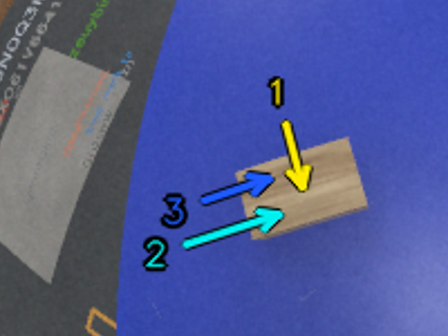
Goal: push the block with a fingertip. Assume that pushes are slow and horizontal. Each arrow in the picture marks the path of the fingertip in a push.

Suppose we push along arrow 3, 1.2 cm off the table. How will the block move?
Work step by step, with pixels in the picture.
The push goes from [204, 200] to [268, 178].
In the picture, it goes mostly right.
The center of mass is at [303, 190].
The push's line passes above the center of mass.
Pushing right, above the center of mass, turns it clockwise.
Answer: It slides, and turns clockwise by about 15° (seen from above).
